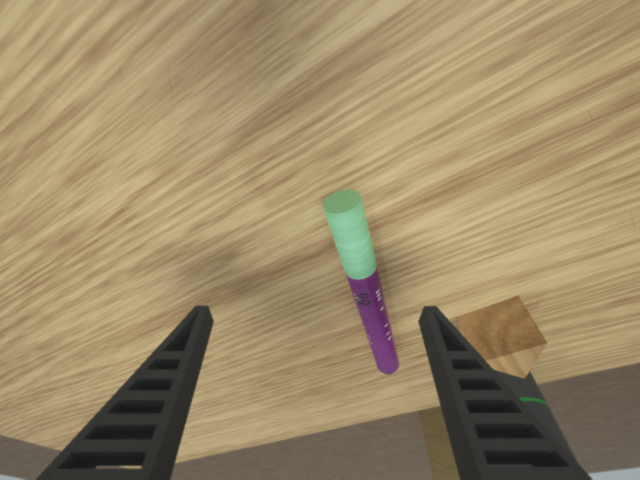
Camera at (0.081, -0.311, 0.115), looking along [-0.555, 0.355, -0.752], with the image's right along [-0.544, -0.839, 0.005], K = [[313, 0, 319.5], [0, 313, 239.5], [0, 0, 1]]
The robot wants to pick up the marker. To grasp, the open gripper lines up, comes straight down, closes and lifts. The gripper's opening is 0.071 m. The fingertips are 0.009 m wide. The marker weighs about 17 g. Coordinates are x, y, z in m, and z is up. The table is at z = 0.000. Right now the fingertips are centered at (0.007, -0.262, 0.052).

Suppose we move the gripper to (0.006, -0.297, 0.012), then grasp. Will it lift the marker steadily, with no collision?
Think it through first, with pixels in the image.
Open fingertips: (302, 202) and (481, 203)
Their height above the table: 0.012 m
Way in: clear.
The fingers overlap it by 0.004 m from their tips.
They meet a corner or a slope.
That's too steep for friction to hold.
Answer: No

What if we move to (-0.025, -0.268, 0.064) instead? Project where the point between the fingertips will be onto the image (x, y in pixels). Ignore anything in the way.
(379, 383)

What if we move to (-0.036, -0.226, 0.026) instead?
(304, 337)

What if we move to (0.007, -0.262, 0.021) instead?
(316, 251)

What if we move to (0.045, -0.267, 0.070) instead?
(240, 291)

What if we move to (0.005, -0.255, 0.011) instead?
(307, 243)

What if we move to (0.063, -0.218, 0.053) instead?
(78, 270)
